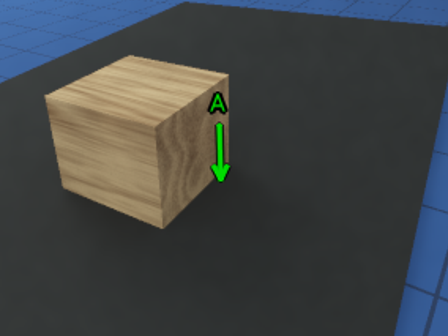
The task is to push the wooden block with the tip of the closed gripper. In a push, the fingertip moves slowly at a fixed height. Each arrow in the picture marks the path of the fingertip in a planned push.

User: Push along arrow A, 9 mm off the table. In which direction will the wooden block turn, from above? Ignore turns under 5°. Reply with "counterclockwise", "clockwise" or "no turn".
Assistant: clockwise
